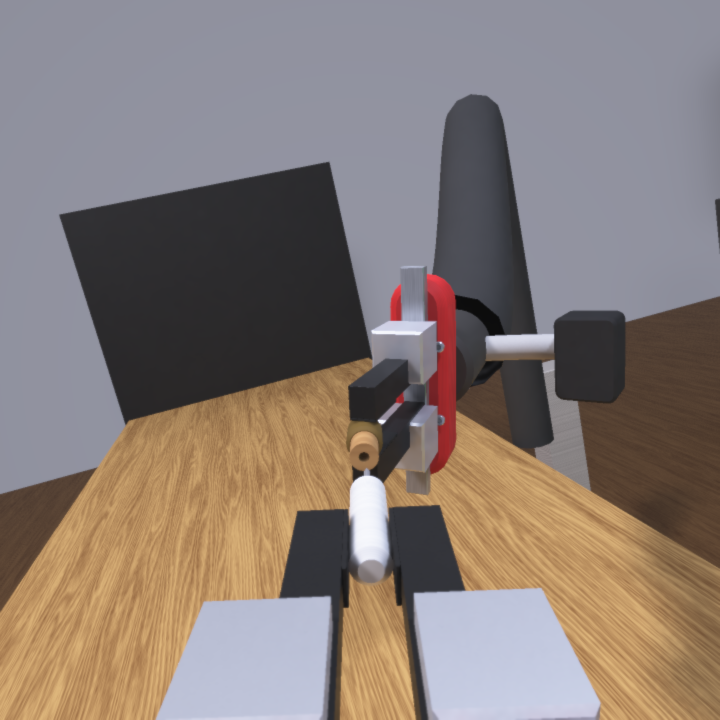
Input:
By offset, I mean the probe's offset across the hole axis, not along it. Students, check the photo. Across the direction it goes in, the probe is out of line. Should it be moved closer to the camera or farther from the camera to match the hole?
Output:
Closer
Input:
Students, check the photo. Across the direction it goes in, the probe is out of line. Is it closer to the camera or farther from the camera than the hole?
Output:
Farther
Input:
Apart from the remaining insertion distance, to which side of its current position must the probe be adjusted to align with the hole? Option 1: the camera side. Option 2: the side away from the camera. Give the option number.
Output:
1
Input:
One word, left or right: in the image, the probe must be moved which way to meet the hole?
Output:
left
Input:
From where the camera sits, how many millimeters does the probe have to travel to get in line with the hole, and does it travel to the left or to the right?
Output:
0.9 mm, to the left
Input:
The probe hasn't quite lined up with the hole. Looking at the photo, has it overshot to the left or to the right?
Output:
It has overshot to the right.
